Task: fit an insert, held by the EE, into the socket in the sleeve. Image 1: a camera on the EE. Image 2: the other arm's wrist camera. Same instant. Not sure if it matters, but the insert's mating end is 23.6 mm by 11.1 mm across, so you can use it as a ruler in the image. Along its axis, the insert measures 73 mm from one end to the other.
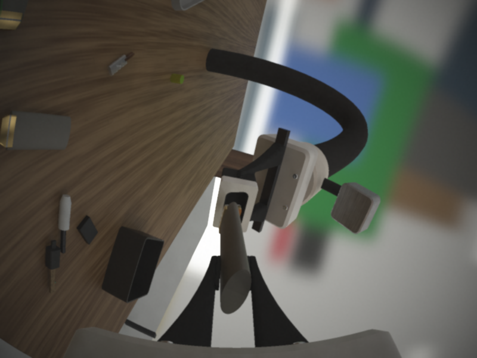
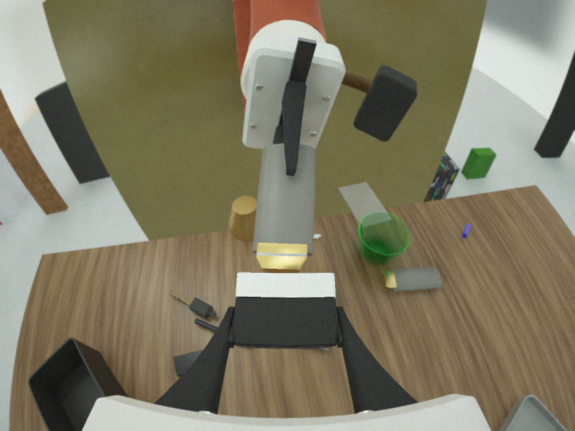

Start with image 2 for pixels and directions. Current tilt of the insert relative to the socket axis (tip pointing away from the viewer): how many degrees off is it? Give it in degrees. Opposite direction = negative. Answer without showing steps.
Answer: 3
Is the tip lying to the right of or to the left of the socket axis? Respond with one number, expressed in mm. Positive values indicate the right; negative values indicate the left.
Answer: -2
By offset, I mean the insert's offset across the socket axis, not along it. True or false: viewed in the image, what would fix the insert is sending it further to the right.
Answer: True
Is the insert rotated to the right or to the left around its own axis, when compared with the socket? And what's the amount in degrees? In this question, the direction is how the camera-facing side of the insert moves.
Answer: 3° left
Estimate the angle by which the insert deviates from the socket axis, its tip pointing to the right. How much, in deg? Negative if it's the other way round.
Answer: -3
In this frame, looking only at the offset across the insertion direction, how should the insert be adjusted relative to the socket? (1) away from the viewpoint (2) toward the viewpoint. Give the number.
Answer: 2
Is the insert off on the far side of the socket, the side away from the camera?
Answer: Yes
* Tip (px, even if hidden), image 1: x=228, y=214
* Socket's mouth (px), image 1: x=234, y=208
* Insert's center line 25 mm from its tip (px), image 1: x=230, y=234
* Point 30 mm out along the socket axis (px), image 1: x=234, y=232
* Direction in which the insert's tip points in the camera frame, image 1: [-0.08, -0.34, 0.94]
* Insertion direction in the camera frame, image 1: [-0.01, -0.37, 0.93]
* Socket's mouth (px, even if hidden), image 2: x=285, y=282
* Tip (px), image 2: x=281, y=271
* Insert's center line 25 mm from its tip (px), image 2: x=284, y=222
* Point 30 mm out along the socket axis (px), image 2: x=286, y=222
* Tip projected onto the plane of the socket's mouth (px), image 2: x=281, y=284
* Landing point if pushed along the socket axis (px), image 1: x=228, y=210
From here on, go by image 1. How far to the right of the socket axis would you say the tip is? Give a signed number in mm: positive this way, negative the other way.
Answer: -4
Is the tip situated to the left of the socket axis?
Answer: Yes
